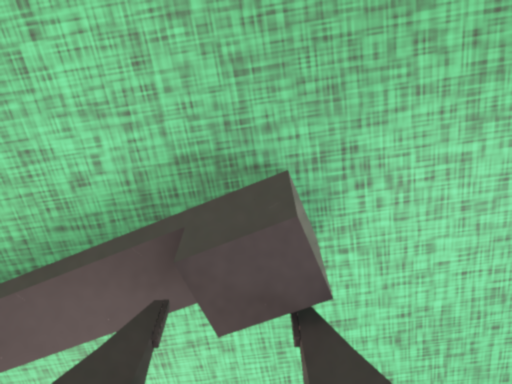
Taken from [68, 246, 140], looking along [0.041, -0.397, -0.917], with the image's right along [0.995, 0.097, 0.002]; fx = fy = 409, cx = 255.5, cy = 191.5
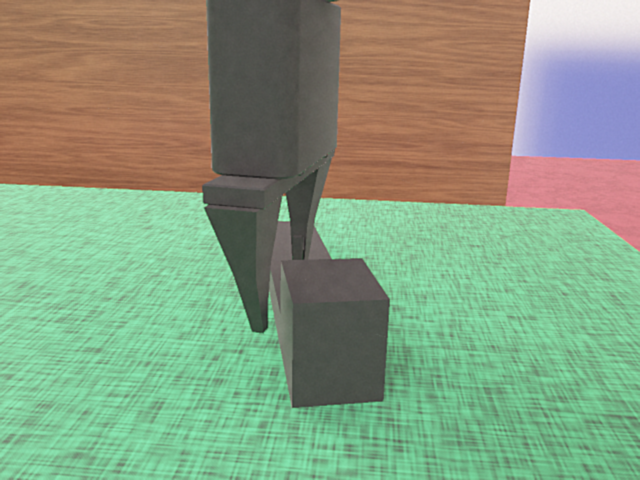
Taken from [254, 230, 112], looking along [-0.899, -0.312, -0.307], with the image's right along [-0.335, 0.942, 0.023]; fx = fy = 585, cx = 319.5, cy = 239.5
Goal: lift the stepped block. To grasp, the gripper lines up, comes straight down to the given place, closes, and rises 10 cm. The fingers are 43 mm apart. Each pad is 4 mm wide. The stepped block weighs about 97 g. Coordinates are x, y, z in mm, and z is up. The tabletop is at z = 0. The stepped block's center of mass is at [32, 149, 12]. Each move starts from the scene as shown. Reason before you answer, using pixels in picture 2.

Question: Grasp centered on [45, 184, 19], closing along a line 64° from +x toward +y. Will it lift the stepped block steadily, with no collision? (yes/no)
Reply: Open fingertips: [343, 284] and [427, 318]
Their height above the table: 19 mm
Way in: clear.
Between the pads: nothing. They close 4 mm short of it.
Answer: no

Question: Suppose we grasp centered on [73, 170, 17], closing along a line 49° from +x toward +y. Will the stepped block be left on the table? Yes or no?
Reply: Open fingertips: [298, 305] and [358, 353]
Their height above the table: 17 mm
Way in: a finger hits the stepped block at [367, 299].
Answer: Yes
